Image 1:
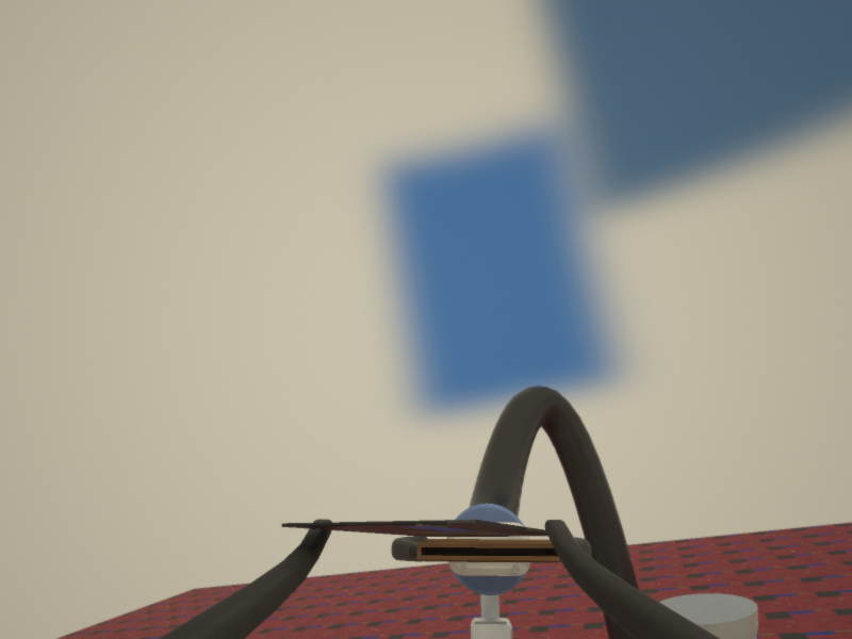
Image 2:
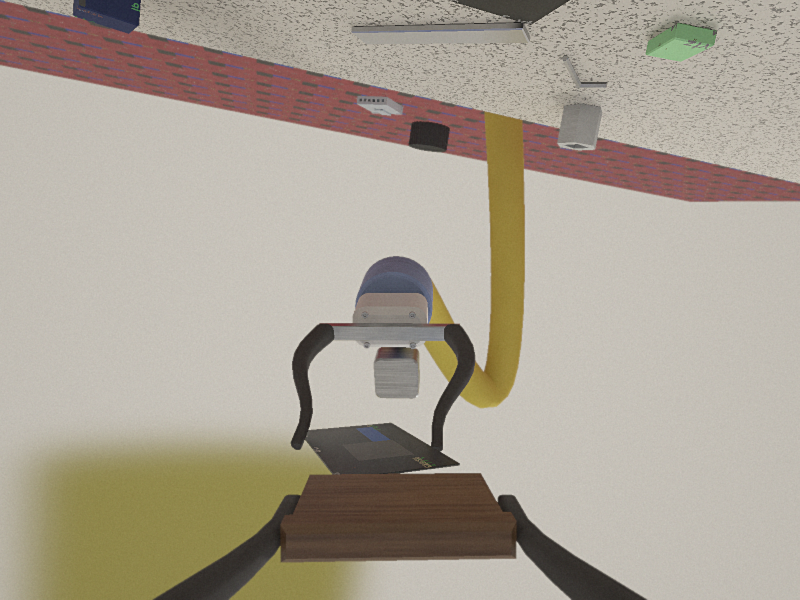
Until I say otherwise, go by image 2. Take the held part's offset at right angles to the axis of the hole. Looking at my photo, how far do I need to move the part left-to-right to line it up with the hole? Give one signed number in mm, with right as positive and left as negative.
-2.8 mm
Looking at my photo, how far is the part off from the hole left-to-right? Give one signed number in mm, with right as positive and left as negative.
+2.8 mm
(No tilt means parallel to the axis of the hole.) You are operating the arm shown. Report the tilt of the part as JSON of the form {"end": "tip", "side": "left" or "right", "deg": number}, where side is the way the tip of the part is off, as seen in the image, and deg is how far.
{"end": "tip", "side": "right", "deg": 19}
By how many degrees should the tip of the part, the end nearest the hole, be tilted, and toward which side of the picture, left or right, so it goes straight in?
19° to the left
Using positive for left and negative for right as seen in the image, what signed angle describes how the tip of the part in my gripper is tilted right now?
-19°
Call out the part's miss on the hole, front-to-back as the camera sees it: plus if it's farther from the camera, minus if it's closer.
+6.3 mm
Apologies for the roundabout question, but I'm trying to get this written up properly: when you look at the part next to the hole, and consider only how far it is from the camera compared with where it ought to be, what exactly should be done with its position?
Move it closer to the camera
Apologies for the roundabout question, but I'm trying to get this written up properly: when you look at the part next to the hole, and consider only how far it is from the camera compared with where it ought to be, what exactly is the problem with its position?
It's too far from the camera
